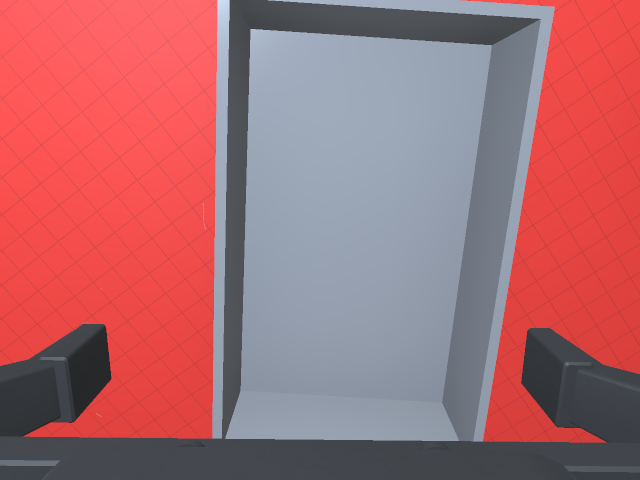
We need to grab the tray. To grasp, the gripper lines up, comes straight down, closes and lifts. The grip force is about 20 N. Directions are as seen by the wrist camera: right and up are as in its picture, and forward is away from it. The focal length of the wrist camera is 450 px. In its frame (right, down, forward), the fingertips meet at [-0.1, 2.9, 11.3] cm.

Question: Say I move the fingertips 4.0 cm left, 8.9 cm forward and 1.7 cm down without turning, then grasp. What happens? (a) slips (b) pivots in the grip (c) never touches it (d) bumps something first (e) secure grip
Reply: e

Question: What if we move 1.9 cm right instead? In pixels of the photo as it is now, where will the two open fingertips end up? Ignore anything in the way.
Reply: [185, 352] and [599, 356]

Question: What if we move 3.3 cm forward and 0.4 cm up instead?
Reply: [156, 314] and [477, 317]

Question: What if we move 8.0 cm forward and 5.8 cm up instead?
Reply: [196, 169] and [439, 171]

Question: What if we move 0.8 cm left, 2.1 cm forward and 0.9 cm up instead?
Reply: [114, 304] and [463, 308]

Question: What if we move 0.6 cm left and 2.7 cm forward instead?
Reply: [130, 330] and [463, 333]

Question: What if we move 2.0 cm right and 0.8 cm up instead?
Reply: [188, 318] and [601, 322]
